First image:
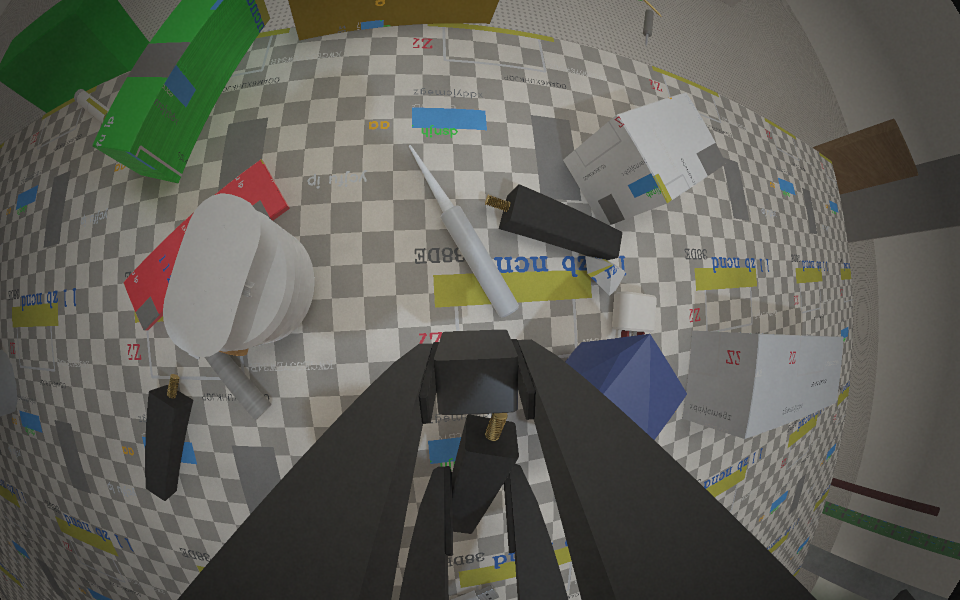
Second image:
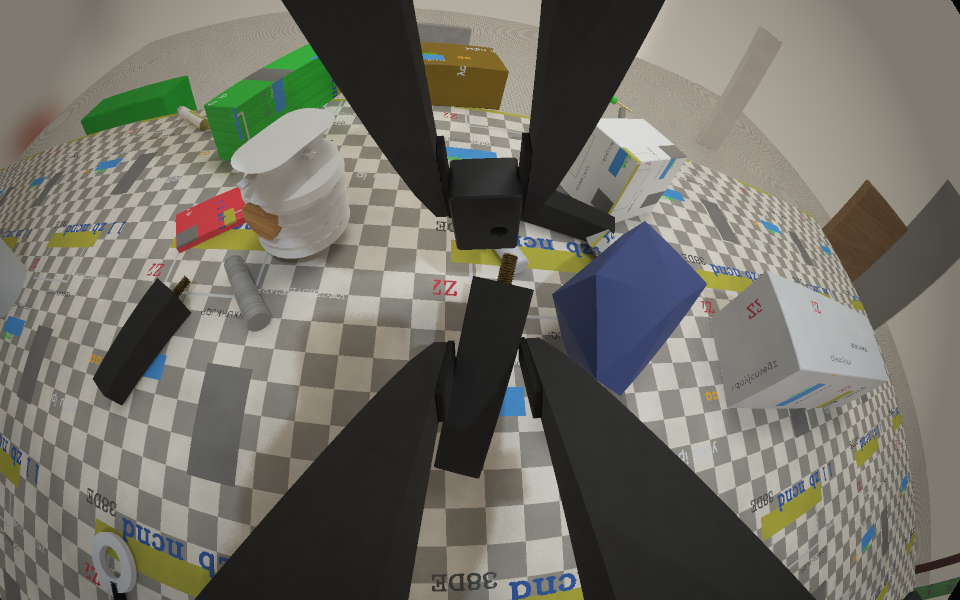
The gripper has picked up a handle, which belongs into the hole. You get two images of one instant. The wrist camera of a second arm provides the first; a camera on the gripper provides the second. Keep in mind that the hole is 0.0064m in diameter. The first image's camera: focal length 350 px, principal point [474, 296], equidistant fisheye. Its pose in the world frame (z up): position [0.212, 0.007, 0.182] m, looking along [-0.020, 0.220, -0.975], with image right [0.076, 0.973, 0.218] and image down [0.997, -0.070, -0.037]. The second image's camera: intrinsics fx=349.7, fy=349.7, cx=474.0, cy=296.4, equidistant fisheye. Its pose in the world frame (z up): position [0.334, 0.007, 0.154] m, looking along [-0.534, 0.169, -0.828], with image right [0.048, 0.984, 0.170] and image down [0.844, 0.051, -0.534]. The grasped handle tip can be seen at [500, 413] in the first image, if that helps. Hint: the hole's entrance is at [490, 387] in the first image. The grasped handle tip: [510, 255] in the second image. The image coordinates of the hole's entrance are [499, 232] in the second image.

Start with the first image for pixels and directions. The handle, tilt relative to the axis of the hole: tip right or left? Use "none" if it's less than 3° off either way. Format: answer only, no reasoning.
Right
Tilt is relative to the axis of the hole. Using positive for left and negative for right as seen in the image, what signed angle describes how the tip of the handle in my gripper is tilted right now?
-16°
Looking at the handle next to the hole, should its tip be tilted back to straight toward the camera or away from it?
Its tip should be tilted back away from the camera.
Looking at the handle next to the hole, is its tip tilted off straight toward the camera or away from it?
Its tip is tilted off toward the camera.
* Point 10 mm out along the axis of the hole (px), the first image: [490, 410]
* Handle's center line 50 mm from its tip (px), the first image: [470, 488]
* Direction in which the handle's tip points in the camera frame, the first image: [0.23, -0.90, -0.38]
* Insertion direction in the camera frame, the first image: [-0.04, -0.99, -0.15]
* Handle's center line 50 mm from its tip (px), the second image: [478, 389]
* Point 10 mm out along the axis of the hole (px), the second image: [500, 254]
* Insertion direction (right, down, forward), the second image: [-0.02, -0.92, 0.38]
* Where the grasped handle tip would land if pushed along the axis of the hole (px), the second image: [508, 230]
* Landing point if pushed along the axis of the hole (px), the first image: [500, 387]
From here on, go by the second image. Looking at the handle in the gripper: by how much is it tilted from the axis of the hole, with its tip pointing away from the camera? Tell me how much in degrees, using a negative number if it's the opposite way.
-14
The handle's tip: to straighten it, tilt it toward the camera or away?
Away, by 14°.
